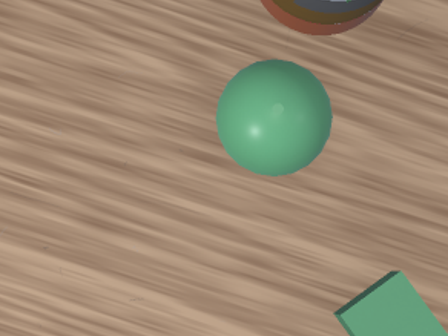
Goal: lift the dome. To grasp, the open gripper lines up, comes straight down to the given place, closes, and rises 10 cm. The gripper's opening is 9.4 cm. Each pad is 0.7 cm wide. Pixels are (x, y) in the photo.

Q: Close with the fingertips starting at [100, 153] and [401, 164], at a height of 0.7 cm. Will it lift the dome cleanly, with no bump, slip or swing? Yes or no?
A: No
